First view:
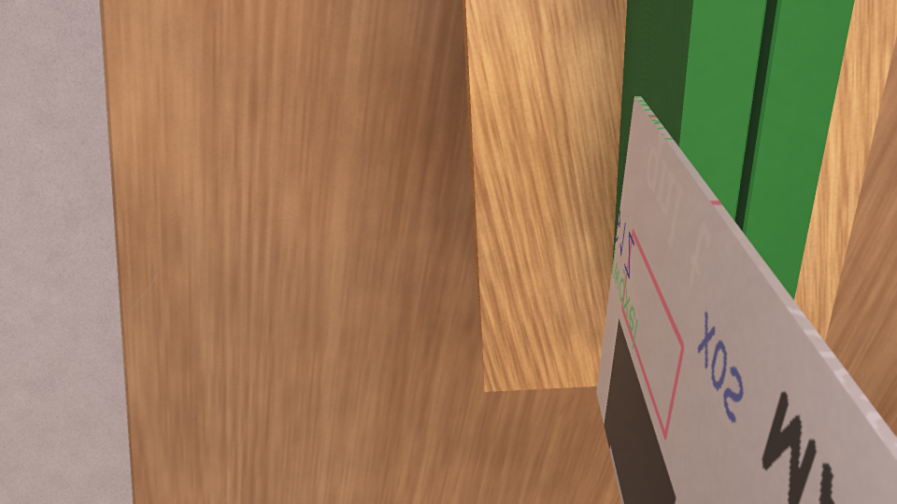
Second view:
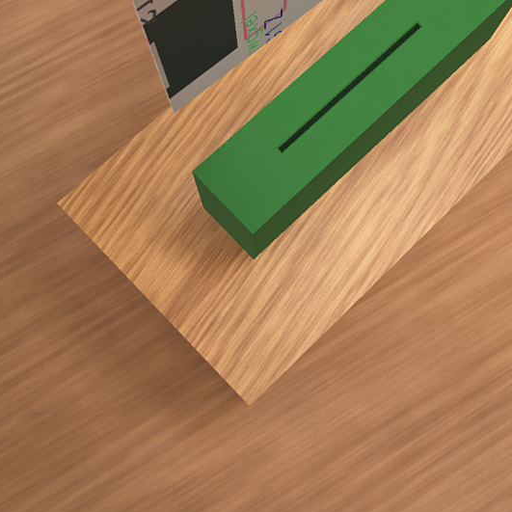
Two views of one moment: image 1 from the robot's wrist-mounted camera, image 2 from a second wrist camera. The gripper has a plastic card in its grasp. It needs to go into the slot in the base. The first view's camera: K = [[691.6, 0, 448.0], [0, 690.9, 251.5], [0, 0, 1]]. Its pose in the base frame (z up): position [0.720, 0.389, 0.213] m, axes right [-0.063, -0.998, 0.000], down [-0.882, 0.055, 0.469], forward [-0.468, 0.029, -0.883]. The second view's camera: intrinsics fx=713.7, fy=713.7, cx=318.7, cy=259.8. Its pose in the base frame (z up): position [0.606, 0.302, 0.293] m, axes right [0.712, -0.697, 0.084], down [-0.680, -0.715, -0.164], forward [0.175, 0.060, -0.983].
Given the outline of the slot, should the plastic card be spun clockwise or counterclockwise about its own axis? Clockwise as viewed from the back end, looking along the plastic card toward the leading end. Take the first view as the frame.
Counterclockwise
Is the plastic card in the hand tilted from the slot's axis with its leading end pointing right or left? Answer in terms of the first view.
Right
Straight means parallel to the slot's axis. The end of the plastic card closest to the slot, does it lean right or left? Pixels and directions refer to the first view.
It leans right.
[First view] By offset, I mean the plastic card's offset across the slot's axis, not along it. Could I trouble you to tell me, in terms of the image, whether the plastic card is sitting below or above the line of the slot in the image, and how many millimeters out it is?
Below, 16.7 mm
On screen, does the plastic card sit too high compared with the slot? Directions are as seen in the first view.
No
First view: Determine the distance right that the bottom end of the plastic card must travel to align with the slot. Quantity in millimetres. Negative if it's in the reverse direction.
21.6
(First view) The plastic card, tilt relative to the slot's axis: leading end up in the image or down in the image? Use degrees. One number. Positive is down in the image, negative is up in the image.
0
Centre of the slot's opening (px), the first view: (751, 146)
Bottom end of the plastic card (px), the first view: (615, 260)
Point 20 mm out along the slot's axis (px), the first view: (809, 195)
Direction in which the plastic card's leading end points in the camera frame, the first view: [0.04, -0.47, 0.88]
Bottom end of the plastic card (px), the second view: (254, 50)
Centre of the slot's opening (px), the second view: (351, 85)
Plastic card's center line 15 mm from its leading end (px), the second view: (252, 21)
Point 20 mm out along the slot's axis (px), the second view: (361, 53)
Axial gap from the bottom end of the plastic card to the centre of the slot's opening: 7.7 mm
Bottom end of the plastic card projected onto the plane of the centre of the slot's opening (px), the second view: (254, 63)
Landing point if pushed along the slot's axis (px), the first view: (606, 238)
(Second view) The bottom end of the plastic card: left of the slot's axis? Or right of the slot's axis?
Left
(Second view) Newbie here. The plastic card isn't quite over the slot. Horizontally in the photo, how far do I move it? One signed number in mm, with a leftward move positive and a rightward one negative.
-27.2 mm
